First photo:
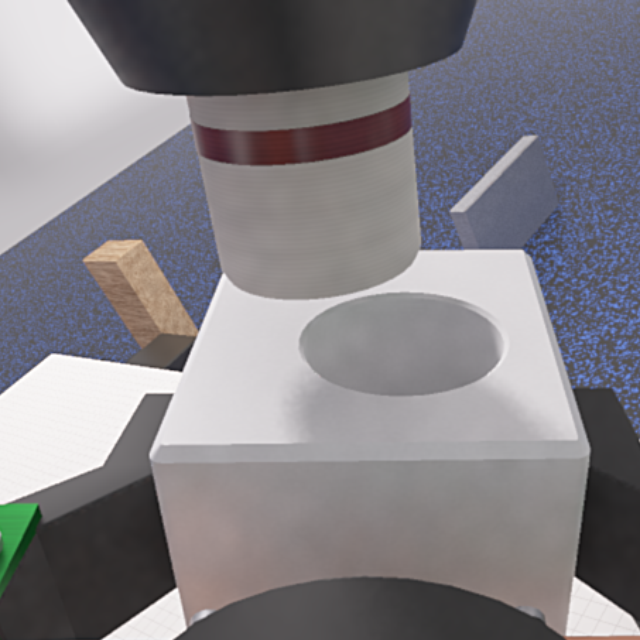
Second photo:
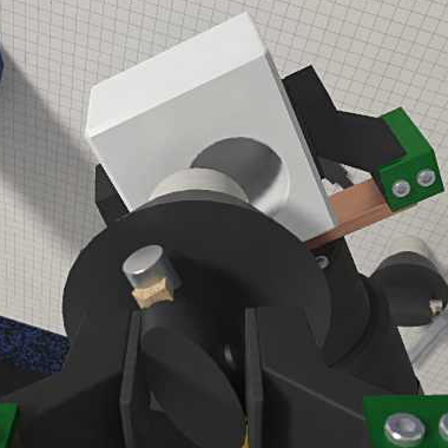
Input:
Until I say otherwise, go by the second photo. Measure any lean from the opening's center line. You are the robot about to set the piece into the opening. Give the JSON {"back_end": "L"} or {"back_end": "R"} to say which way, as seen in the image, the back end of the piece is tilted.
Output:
{"back_end": "L"}

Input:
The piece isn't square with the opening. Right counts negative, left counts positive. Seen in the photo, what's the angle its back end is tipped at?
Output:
5°

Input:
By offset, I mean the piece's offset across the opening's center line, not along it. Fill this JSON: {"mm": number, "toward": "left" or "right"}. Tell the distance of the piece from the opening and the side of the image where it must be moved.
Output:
{"mm": 12, "toward": "right"}

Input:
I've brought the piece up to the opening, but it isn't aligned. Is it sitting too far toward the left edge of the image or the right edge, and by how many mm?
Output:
The left edge, 12 mm
